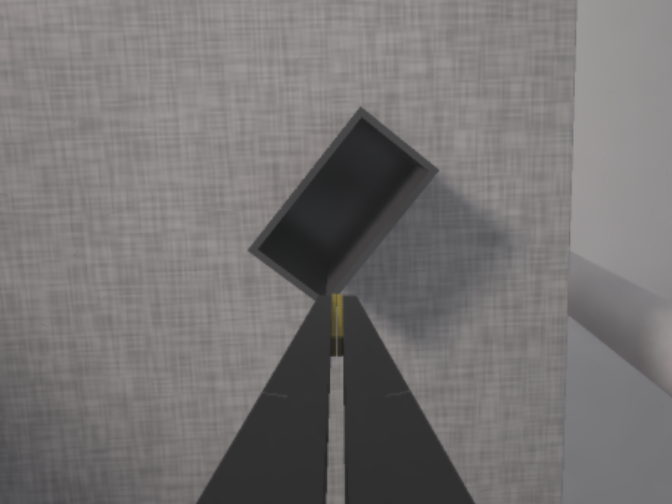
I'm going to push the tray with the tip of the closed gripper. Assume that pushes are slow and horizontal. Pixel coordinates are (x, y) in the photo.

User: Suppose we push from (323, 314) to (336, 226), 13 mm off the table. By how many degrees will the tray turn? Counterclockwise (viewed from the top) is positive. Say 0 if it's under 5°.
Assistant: 0
